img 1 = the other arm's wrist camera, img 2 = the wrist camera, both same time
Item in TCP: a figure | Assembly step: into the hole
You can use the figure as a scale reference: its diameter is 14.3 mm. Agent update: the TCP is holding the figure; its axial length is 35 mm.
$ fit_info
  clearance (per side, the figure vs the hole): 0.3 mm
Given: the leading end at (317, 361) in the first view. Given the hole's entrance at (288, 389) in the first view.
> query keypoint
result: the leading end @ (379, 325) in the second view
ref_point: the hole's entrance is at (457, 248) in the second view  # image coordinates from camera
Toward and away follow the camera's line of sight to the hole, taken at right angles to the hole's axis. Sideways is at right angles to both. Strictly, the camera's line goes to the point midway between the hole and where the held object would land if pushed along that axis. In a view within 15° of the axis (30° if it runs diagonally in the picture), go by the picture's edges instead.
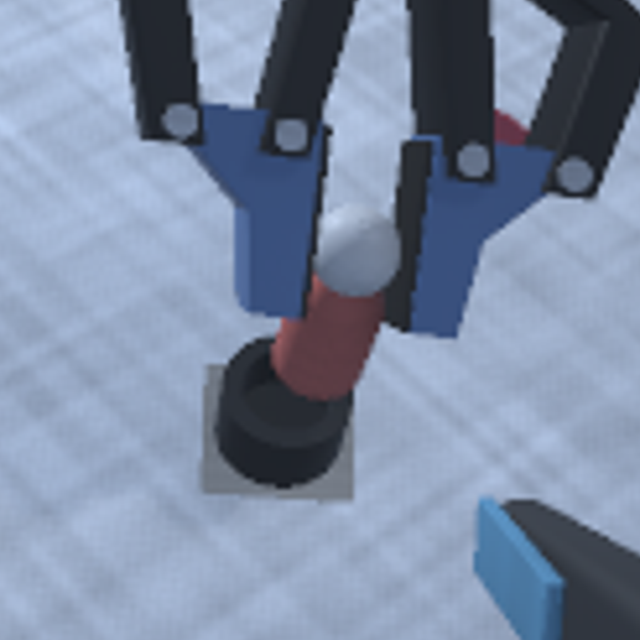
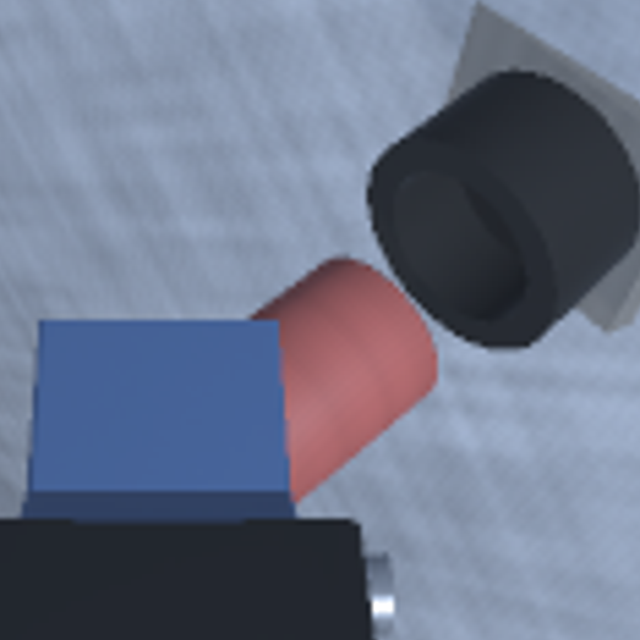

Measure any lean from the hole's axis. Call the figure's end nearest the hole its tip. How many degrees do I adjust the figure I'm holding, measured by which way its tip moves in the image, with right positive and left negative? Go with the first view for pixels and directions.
3°
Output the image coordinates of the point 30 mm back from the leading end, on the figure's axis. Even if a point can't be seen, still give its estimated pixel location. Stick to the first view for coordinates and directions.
(357, 246)
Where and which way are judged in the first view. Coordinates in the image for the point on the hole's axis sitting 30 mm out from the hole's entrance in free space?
(313, 276)
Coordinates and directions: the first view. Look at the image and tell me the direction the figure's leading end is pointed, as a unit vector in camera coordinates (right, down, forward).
[-0.07, 0.56, 0.83]
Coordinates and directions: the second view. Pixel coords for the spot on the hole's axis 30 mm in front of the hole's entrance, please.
(197, 451)
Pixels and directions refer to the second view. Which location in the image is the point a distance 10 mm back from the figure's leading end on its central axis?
(293, 393)
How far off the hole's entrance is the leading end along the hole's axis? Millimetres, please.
8.8 mm
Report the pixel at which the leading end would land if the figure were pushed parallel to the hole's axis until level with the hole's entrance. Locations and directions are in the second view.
(446, 270)
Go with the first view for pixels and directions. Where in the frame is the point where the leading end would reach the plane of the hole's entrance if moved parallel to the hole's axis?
(310, 392)
